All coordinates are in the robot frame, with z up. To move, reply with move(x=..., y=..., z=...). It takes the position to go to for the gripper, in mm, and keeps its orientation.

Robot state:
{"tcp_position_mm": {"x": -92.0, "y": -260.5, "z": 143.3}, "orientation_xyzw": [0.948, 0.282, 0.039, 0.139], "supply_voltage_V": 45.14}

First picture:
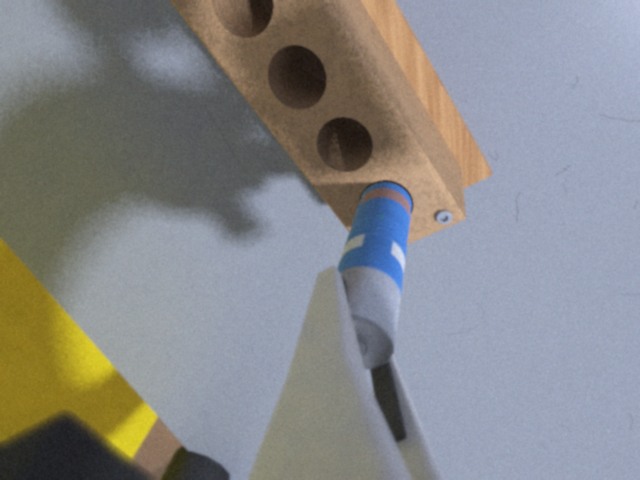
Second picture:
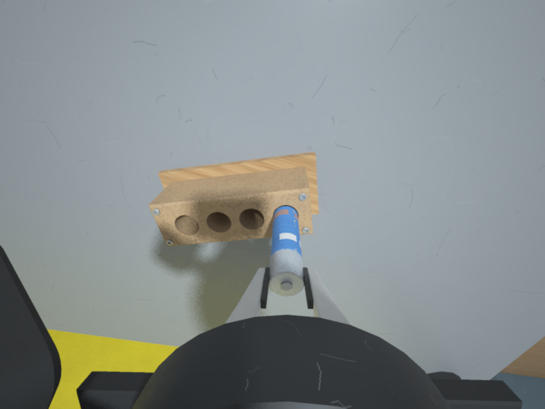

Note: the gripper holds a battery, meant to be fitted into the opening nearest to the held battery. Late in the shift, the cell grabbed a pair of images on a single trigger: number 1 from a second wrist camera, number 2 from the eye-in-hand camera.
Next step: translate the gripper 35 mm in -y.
move(x=-92.0, y=-295.5, z=143.3)
